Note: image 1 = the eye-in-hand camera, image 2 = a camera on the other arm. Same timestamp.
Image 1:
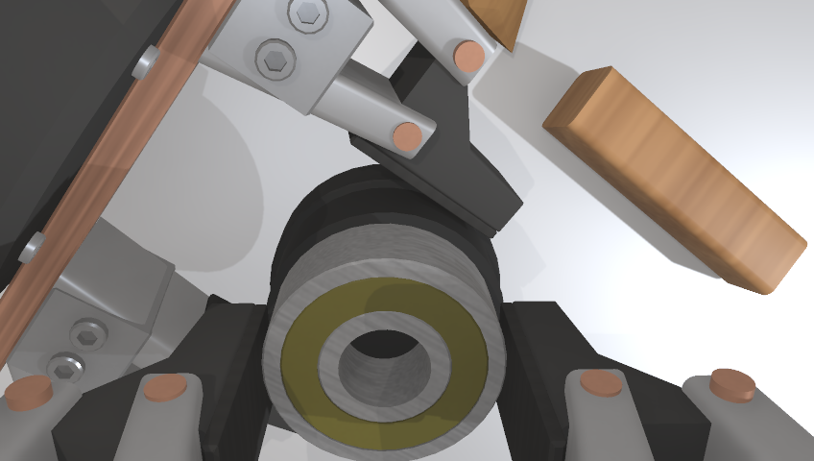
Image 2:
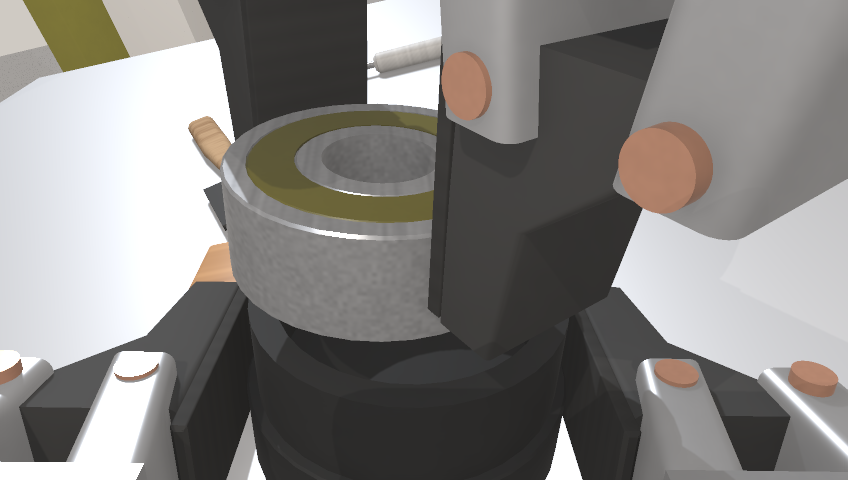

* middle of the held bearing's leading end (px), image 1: (384, 323)
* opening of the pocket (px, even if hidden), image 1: (385, 324)
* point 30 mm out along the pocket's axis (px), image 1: (386, 441)
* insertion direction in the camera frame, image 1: [-0.02, -0.35, 0.93]
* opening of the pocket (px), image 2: (409, 288)
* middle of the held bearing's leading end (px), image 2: (378, 247)
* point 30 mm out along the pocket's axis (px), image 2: (415, 69)
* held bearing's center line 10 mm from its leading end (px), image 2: (380, 173)
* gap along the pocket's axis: 8.6 mm
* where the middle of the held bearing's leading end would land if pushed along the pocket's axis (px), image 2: (378, 303)
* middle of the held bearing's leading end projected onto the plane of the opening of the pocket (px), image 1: (384, 298)
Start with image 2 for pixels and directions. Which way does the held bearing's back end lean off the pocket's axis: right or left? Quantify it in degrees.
1 degree right
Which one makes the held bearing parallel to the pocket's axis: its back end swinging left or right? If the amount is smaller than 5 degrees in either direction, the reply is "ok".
ok
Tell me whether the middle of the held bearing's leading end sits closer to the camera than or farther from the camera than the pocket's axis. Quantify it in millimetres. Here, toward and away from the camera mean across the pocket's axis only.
3.3 mm closer
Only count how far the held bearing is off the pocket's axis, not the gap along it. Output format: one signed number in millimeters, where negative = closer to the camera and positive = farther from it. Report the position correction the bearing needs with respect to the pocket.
3.3
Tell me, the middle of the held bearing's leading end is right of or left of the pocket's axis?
left
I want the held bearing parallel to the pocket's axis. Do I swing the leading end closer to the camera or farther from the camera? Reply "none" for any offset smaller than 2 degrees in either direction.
none
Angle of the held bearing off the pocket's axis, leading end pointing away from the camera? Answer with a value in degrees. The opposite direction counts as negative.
-1
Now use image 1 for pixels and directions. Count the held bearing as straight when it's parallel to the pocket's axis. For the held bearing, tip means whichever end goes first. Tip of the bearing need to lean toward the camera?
No
